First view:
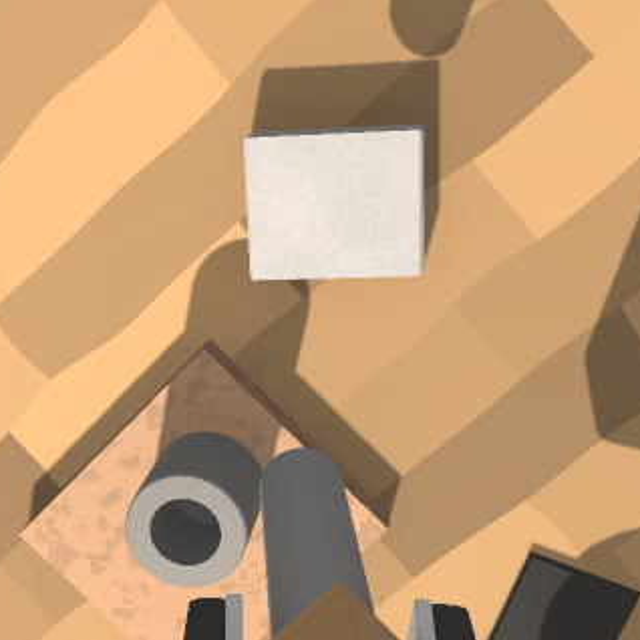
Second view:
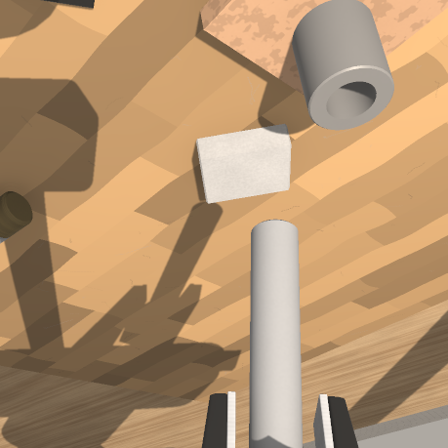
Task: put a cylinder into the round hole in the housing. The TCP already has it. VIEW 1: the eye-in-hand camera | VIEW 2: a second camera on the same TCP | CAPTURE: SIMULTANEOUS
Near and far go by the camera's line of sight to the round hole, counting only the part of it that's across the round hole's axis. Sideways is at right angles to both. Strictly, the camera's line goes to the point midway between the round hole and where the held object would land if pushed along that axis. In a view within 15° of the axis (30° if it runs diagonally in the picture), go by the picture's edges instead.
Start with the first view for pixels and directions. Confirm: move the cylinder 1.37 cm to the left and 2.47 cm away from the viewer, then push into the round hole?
No. Swing the cylinder's tail end 9° to the left and 4° away from the viewer, pivoting on its tip. Then make that move, and guide it straight in.
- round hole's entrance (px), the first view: (185, 532)
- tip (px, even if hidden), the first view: (301, 485)
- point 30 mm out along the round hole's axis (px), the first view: (145, 612)
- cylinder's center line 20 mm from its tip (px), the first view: (309, 540)
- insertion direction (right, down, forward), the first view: [0.18, -0.38, 0.91]
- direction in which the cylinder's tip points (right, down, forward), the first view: [0.01, -0.37, 0.93]
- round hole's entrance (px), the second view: (351, 100)
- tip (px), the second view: (274, 230)
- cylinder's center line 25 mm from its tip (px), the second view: (275, 320)
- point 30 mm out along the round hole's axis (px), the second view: (380, 204)
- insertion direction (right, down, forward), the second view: [-0.14, -0.92, 0.37]
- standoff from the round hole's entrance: 2.19 cm
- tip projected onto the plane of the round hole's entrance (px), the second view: (260, 161)
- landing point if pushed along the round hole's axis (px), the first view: (316, 436)

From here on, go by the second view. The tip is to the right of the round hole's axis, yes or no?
no

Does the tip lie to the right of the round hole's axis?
no
